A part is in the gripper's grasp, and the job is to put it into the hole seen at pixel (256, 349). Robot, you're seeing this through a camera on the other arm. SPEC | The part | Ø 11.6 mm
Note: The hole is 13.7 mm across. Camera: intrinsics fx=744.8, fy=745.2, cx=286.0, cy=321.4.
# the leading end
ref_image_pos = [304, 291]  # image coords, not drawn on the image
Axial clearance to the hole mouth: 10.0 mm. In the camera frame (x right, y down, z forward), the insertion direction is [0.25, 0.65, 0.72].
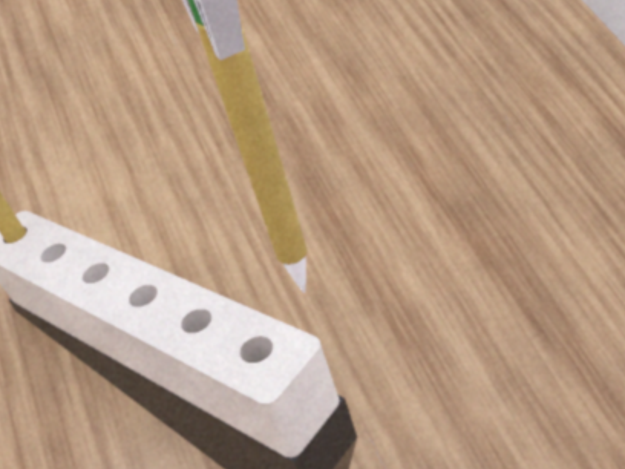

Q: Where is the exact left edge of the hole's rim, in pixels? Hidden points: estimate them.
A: [239, 355]
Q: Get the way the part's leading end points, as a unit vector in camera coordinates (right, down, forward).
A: [0.21, 0.58, 0.78]
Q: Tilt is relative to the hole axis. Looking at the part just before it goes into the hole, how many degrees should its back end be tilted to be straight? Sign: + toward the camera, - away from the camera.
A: -6°
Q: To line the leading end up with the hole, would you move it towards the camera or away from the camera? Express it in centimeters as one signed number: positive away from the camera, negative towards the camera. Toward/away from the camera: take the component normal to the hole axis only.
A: -1.02
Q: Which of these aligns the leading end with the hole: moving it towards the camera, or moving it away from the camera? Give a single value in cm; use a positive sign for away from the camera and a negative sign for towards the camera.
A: -1.02
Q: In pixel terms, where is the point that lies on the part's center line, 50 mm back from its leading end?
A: [274, 199]
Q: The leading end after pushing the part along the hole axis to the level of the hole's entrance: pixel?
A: [309, 308]
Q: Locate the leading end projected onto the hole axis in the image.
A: [249, 332]
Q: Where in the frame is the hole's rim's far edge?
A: [252, 337]
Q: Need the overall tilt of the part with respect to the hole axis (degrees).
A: 6°
